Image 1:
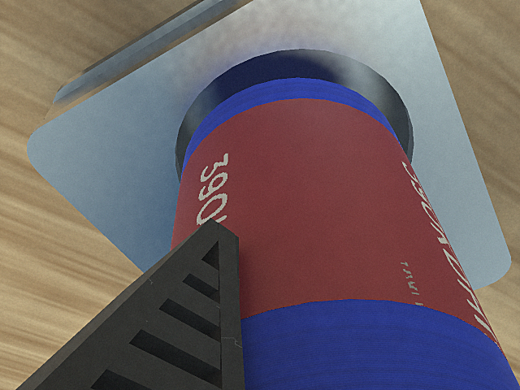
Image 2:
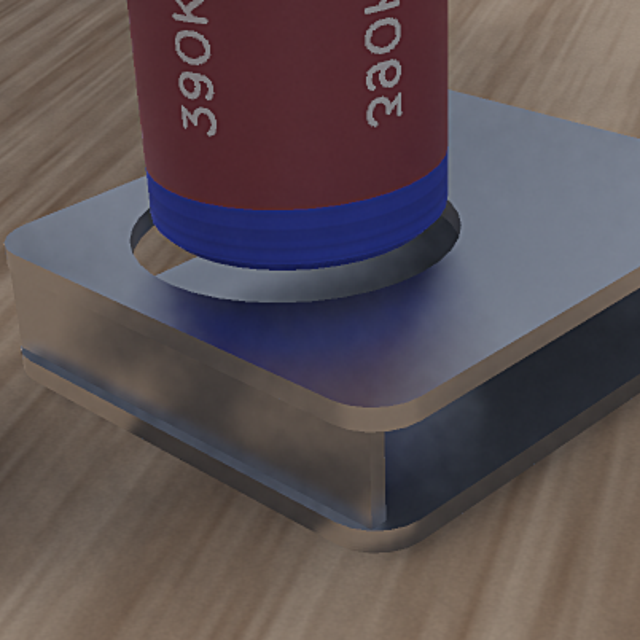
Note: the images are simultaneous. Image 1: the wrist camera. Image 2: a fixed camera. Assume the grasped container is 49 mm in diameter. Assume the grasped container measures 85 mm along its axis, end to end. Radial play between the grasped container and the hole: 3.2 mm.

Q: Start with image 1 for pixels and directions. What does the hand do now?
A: It's lined up and straight, so guide it straight in.

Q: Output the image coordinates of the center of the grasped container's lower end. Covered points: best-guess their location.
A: (290, 173)

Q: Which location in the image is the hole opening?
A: (294, 163)

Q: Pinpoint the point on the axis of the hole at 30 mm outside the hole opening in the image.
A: (309, 254)

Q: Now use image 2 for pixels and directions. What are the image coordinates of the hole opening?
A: (294, 227)

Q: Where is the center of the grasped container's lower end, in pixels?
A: (299, 210)

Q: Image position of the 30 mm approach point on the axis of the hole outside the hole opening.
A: (285, 51)

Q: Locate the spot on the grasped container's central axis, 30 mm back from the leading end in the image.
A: (289, 32)

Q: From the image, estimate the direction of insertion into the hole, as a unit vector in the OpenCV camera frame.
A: [0.06, 0.85, 0.52]

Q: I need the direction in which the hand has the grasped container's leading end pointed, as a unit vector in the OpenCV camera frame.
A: [0.07, 0.85, 0.52]

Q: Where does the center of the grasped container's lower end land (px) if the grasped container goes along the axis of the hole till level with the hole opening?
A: (299, 229)

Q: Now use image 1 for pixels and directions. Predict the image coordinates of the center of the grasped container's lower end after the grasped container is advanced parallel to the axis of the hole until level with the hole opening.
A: (289, 165)
